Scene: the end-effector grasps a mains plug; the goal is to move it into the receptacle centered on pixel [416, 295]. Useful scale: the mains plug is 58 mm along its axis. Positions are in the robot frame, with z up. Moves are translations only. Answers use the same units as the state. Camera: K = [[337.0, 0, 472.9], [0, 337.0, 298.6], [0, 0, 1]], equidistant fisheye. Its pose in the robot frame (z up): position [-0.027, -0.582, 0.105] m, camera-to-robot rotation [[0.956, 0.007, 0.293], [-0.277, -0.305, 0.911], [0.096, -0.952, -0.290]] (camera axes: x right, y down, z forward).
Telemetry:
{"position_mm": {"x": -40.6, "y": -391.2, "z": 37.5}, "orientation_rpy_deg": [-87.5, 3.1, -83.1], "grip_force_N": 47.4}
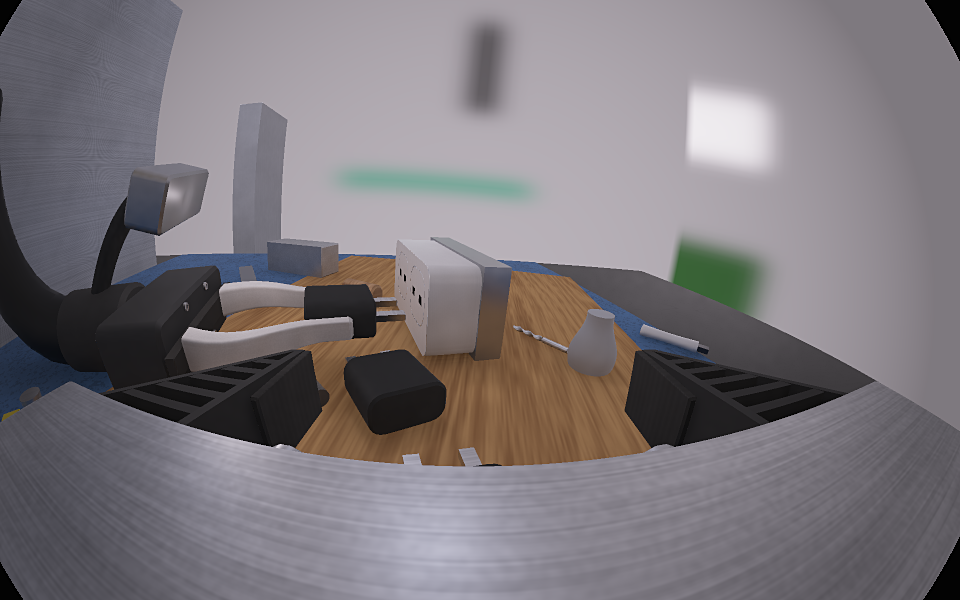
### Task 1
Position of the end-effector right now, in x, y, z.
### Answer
{"x": -40.6, "y": -391.2, "z": 37.5}
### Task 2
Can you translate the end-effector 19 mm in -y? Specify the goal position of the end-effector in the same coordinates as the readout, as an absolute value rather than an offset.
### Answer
{"x": -40.6, "y": -410.2, "z": 37.5}
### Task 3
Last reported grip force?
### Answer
47.4 N
